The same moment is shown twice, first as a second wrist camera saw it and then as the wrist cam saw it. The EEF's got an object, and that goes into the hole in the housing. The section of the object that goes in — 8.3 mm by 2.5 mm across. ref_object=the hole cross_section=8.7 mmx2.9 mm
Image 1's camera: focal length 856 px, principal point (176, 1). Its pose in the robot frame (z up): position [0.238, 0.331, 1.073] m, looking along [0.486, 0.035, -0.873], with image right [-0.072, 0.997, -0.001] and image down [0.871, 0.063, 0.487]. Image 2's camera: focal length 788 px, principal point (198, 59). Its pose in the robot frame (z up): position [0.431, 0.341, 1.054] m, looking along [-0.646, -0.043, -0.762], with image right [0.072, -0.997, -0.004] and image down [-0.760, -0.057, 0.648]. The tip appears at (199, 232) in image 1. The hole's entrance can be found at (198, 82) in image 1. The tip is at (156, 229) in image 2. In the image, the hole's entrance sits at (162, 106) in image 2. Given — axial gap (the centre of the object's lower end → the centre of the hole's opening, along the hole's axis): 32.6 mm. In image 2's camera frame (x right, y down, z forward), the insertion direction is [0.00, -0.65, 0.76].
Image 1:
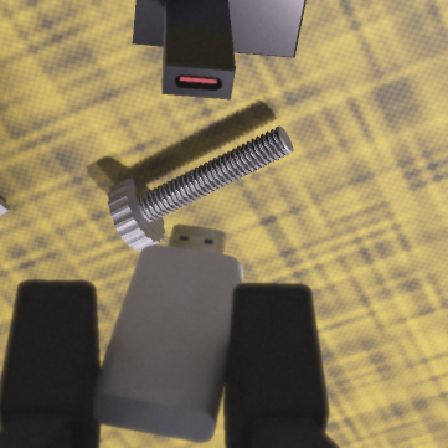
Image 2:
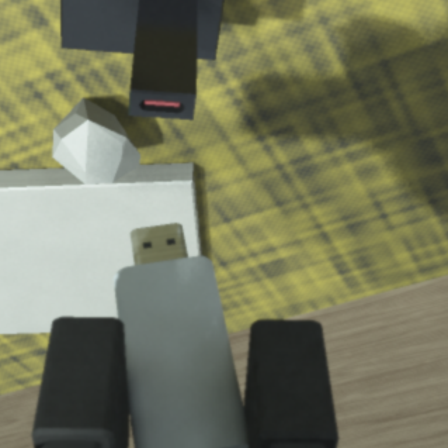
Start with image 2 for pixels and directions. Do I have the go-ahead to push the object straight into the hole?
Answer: Not yet. Swing the object's back end 11° to the left and 5° nearer to the camera, pivoting on its tip. Turn it 5° clockwise, as seen from its back end. Shift the object 5 mm further from the camera. Then guide it straight in.
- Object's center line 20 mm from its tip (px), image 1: (174, 329)
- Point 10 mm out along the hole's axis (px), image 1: (199, 116)
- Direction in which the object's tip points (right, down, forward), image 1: [0.19, -0.38, 0.91]
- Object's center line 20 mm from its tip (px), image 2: (176, 352)
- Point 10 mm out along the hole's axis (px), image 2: (159, 144)
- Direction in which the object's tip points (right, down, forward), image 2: [-0.18, -0.71, 0.68]
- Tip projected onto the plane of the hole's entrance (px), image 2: (163, 87)
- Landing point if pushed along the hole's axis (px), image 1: (195, 104)
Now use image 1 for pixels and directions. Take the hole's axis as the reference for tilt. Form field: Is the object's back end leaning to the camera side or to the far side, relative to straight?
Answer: The back end leans 7° to the camera side.
